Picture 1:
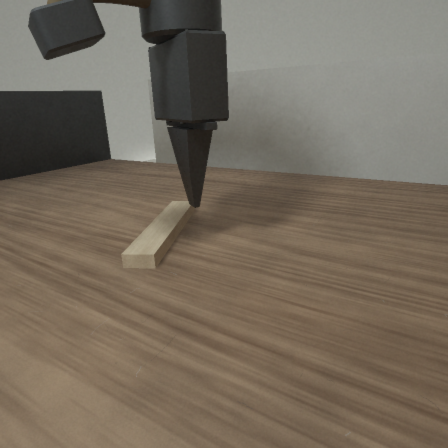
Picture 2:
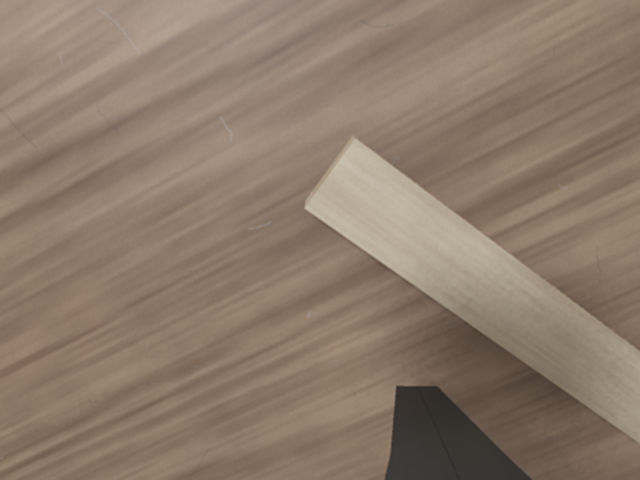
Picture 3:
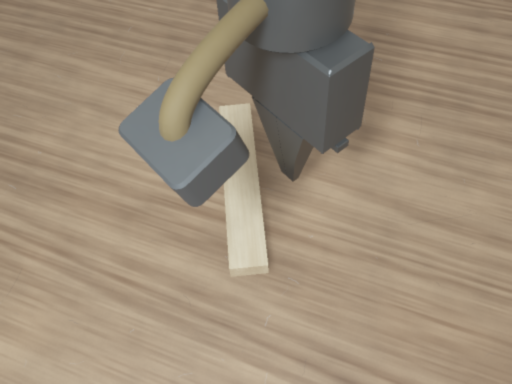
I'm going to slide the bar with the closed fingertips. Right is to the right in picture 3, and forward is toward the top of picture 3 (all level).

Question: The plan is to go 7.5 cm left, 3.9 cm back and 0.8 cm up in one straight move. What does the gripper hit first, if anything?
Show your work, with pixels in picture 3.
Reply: Path of the gripper's tip: (289, 175) to (185, 216)
Height above the table: 3.6 cm to 4.4 cm
Nothing is in the way.
Answer: Nothing
